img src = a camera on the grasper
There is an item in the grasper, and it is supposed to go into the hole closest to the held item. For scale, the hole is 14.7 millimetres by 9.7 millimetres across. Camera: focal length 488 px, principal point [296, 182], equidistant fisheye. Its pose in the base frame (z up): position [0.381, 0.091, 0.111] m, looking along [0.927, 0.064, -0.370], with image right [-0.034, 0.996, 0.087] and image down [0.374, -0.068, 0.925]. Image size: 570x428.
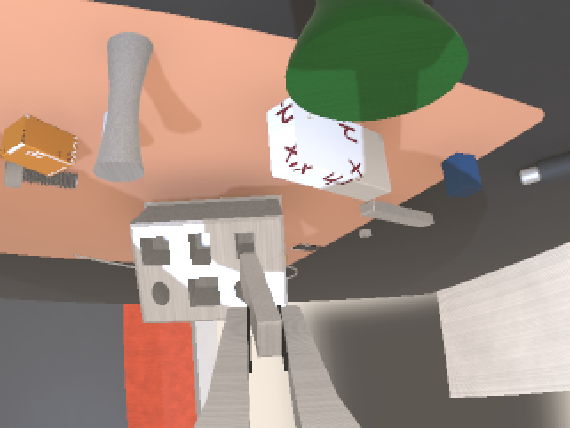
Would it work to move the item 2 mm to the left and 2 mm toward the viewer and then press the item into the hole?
Not yet. That move goes the wrong way. Swing the item's tail end 5° to the left, pivoting on its leading end. Turn it 3° anticlockwise, as seen from its tail end. Move the item 2 mm to the left and 2 mm away from the viewer. Then slide it straight in.
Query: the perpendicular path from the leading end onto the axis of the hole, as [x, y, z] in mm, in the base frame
[1.0, -1.9, 1.8]
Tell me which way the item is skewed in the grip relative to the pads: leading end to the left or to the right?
left
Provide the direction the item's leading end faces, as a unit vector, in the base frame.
[0.85, -0.11, -0.51]
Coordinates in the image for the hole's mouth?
[245, 246]
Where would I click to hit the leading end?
[248, 265]
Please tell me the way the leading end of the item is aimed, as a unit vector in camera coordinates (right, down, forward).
[-0.18, -0.15, 0.97]
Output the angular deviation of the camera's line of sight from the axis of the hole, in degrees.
16°
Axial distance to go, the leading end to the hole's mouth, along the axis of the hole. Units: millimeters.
Unclear at this size: about 19 to 47 mm. A closer look would settle it.
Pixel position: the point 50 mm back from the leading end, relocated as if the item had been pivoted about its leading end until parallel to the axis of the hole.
[248, 307]
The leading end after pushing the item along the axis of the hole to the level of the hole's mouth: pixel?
[248, 242]
